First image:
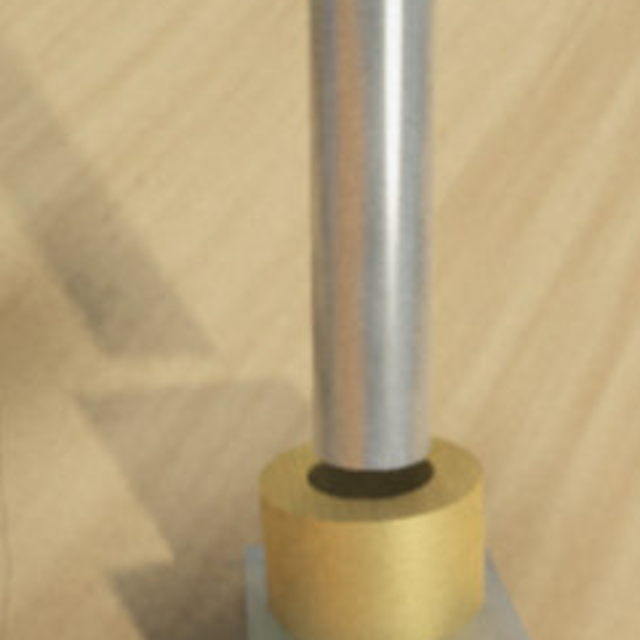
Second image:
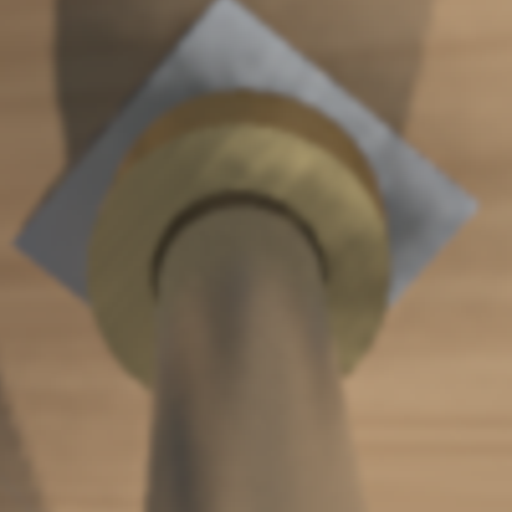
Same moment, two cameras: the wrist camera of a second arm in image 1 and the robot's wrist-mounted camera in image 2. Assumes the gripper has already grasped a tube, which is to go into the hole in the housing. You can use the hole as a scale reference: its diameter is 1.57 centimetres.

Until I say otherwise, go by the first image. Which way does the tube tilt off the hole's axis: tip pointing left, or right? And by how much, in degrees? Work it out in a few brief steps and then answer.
Tip at [371, 448]
50 mm back along its center line: [372, 20]
If it were straight, that would be at [351, 21]
The difference has a component of 21.0 px right
At about 9.16 px/mm, that's 21.0 / 9.16 = 2.3 mm
Its tail end leans asin(2.3 / 50) = 3° that way, so its tip points left
=> Left, 3°
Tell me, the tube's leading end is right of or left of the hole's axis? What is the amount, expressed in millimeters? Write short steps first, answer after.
Tip at [371, 448], hole at [370, 472]
Gap along the axis ≈ 3.2 mm
Pushed straight in, it lands at [372, 472]
Its miss has a component of 1.8 px right
Scale that way ≈ 8.21 px/mm
Offset = 1.8 / 8.21 = 0.2 mm
=> Right, 0.2 mm
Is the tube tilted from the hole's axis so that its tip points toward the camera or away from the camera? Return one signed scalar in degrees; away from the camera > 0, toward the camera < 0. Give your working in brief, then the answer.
If it were straight, the tube would be seen about 67° from end-on
It's seen about 70° from end-on
Its tail end leans 70 - 67 = 3° away from the camera, so its tip points toward the camera
=> -3
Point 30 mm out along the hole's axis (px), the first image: [359, 231]
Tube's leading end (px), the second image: [240, 286]
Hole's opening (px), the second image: [239, 274]
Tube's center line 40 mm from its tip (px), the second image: [252, 468]
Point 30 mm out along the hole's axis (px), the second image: [222, 395]
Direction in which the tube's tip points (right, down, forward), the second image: [-0.08, -0.16, 0.98]
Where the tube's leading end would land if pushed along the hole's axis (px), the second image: [241, 275]
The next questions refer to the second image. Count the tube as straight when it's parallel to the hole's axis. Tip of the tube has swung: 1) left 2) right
1
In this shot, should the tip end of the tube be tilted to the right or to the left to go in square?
It should be tilted to the right.
